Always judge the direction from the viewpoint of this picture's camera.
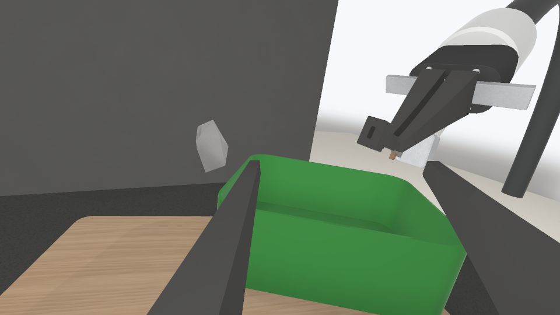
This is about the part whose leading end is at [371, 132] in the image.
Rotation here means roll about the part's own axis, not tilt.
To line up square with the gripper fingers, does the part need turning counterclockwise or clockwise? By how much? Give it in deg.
4 degrees counterclockwise
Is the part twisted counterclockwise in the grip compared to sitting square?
no
